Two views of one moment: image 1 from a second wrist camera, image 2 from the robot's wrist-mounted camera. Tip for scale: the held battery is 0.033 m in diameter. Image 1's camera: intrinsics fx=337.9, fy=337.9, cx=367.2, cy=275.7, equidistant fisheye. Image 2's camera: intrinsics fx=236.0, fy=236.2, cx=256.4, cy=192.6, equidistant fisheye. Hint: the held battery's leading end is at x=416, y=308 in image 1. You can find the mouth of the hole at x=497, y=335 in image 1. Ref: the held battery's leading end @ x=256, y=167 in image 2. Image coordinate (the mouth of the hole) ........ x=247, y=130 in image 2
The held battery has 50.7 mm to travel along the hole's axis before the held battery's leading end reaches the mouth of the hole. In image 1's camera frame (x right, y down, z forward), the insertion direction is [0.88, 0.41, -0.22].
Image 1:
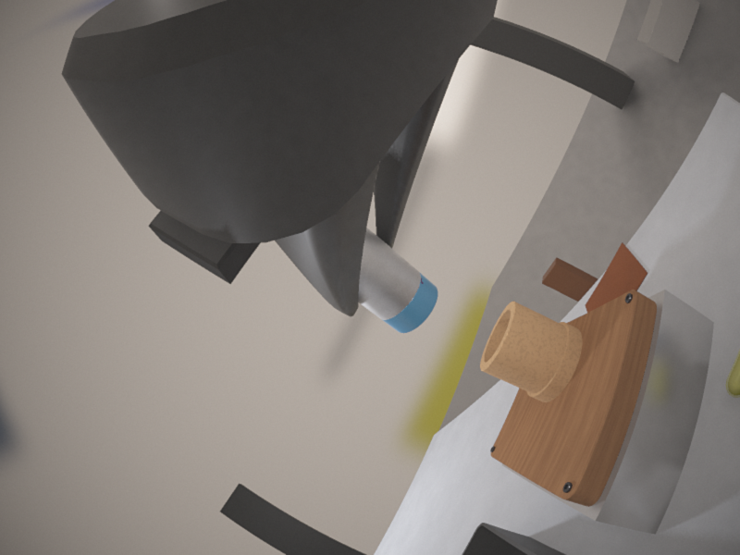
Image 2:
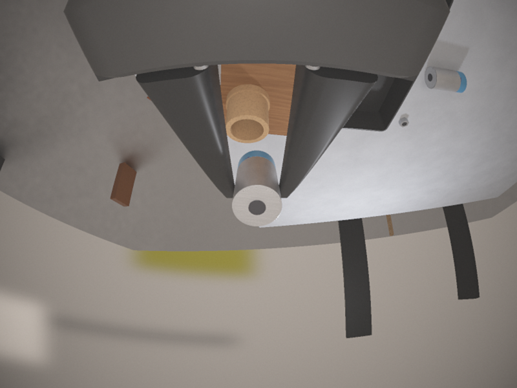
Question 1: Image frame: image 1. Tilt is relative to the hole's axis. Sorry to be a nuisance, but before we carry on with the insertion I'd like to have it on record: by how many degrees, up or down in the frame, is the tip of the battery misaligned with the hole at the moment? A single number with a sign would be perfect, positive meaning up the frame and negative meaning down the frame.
-12°

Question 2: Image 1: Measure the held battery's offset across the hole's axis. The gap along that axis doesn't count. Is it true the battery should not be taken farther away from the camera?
No

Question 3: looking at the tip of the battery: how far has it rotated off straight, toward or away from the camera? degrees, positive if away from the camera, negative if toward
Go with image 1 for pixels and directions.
+32°

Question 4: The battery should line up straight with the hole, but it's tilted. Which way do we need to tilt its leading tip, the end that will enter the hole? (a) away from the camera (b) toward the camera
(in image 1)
b

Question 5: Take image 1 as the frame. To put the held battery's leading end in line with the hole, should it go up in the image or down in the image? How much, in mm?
up, 5.5 mm

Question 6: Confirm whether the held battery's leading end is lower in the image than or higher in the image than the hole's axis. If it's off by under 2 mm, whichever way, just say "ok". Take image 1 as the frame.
lower
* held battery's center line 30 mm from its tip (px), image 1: x=376, y=277
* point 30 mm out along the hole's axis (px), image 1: x=452, y=314
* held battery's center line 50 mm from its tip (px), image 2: x=256, y=198
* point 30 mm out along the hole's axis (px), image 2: x=246, y=154
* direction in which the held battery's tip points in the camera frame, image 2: [-0.01, -0.52, 0.86]
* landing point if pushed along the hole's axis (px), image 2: x=256, y=124
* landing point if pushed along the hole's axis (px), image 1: x=497, y=346
